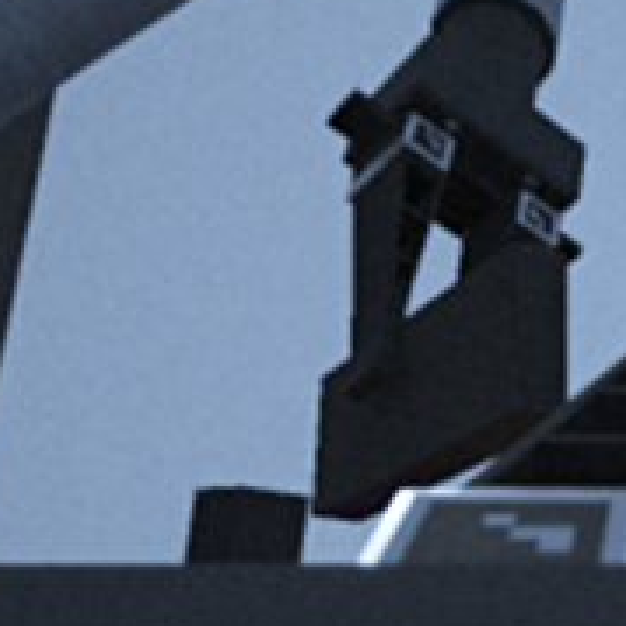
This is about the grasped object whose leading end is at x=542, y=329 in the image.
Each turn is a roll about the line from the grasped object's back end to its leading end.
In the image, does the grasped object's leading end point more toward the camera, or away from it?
toward
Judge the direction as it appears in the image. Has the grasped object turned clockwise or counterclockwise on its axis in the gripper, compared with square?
counterclockwise
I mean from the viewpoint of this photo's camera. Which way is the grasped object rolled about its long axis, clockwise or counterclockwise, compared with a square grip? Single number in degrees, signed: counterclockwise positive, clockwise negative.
18
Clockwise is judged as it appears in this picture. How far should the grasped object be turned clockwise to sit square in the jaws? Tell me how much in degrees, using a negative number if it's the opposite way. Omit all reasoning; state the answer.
18
